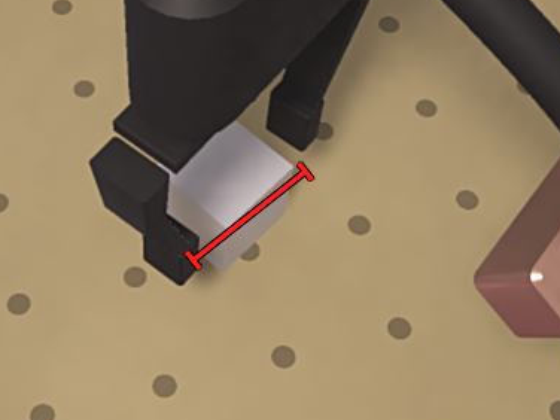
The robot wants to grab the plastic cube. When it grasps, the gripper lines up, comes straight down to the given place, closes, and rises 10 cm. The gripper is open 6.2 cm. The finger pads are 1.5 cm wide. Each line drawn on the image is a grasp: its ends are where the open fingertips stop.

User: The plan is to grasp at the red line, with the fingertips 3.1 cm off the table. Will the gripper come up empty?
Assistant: No.
